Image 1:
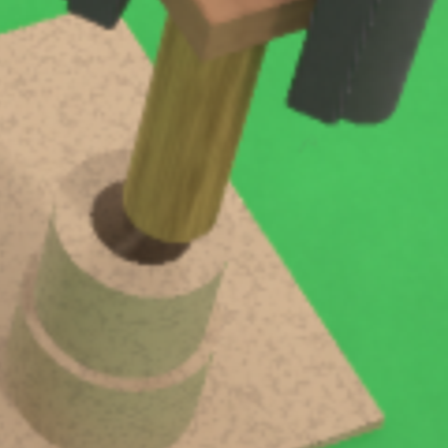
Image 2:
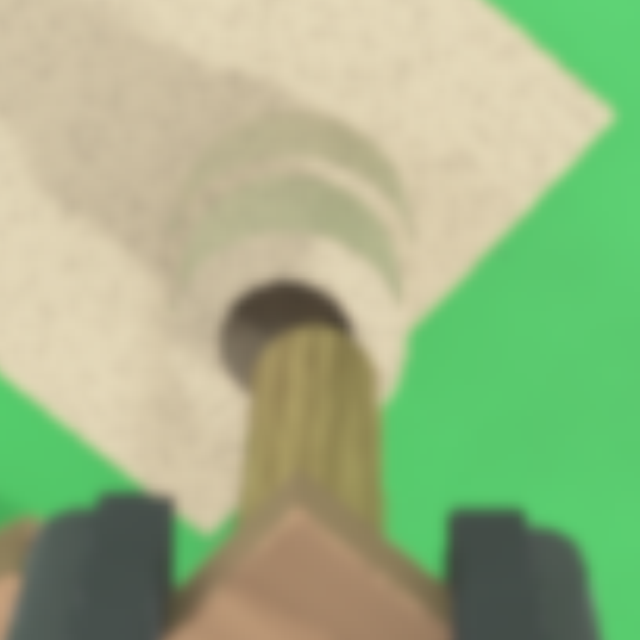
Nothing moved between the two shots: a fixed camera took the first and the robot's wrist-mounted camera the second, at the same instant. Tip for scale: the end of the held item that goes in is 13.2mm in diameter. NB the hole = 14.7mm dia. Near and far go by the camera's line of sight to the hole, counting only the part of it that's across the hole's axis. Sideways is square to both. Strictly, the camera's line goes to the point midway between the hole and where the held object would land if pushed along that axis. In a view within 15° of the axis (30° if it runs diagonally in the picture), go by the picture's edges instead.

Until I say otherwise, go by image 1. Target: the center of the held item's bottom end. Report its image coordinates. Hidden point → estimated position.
(168, 209)

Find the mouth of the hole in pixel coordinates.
(142, 221)

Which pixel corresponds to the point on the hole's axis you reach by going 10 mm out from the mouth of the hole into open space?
(153, 180)

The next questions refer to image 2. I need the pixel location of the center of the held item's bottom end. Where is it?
(316, 381)

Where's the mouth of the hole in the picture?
(286, 343)

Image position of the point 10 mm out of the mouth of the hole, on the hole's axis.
(285, 379)

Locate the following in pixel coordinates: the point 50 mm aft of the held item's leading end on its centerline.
(307, 612)

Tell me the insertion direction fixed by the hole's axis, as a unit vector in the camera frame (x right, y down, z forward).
[0.12, -0.27, 0.96]

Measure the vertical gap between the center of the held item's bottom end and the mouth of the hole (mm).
7.2 mm

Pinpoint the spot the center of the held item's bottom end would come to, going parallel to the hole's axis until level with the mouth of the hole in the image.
(316, 355)

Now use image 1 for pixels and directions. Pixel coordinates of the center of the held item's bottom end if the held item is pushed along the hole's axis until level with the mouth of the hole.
(160, 238)

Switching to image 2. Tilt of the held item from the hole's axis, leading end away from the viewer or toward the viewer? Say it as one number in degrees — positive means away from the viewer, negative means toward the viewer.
0

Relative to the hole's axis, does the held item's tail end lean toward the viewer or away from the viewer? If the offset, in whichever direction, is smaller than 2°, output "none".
none

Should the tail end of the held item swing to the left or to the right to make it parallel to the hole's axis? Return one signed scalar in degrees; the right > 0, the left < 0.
0

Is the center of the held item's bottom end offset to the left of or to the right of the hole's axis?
right

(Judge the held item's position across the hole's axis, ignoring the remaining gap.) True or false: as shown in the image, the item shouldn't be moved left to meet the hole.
False
